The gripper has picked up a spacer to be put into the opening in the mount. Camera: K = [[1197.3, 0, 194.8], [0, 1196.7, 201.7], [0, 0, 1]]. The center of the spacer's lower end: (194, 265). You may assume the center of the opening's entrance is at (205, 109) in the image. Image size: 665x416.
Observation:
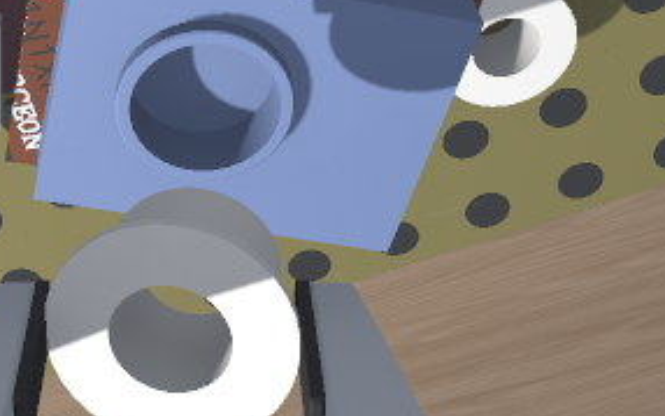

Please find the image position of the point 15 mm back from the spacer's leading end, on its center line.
(179, 312)
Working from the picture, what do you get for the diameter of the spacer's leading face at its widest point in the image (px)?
173
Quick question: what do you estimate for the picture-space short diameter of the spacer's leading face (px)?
148
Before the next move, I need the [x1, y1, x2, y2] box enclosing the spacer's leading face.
[110, 187, 280, 338]
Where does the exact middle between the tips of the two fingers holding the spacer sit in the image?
(172, 300)
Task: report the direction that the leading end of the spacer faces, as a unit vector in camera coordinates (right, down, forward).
[0.16, -0.44, 0.88]
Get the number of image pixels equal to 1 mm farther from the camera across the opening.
4.3
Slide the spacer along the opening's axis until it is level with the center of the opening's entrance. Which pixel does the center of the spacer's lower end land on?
(186, 125)
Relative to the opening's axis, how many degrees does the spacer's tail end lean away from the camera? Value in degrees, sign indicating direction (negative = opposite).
-12
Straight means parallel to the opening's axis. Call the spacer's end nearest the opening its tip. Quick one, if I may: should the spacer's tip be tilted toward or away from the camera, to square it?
Toward
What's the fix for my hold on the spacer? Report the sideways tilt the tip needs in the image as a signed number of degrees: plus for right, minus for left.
-11°
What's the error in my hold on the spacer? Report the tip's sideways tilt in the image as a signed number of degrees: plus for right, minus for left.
11°
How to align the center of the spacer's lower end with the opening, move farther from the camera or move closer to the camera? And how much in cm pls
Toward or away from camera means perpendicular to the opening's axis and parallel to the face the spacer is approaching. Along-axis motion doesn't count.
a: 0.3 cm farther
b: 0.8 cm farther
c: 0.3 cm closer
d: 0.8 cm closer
c
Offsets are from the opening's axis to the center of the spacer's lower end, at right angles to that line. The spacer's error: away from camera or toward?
Away from the camera.
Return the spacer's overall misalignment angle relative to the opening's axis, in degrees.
16
